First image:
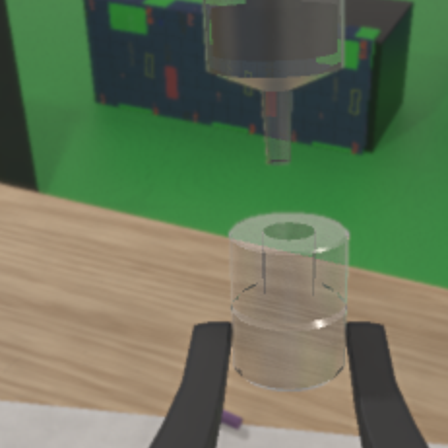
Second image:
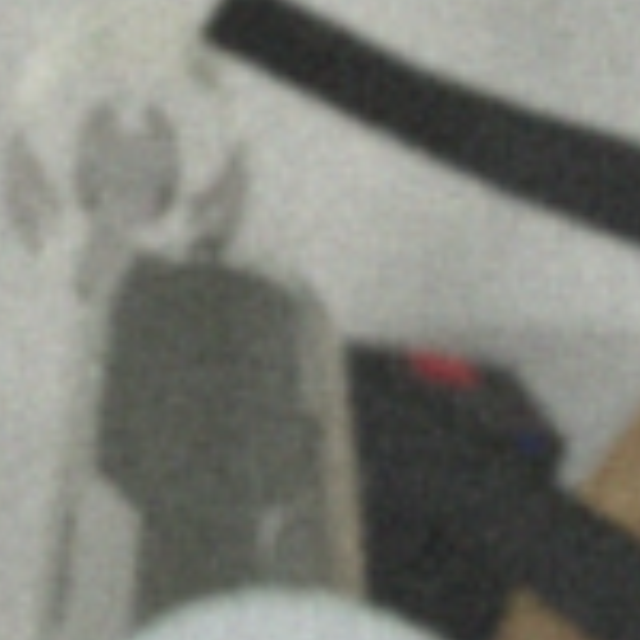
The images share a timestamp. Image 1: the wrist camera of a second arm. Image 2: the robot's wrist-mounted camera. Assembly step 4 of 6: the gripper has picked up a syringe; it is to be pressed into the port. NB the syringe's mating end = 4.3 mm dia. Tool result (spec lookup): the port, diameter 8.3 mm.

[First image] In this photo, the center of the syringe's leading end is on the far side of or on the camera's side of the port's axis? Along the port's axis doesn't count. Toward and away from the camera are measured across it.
Camera's side
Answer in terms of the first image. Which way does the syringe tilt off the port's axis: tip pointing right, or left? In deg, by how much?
2° right
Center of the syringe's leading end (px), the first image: (278, 162)
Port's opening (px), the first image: (288, 231)
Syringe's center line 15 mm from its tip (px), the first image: (275, 55)
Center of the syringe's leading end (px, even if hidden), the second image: (207, 300)
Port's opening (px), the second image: (126, 183)
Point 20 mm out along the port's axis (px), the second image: (121, 264)
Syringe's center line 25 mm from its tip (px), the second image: (203, 432)
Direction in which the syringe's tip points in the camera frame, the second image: [0.02, -0.44, 0.90]
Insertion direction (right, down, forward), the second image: [0.00, -0.42, 0.91]
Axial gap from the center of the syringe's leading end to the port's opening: 0.0131 m
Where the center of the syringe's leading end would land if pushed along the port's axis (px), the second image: (206, 245)
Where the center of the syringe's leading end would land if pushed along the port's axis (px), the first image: (279, 248)
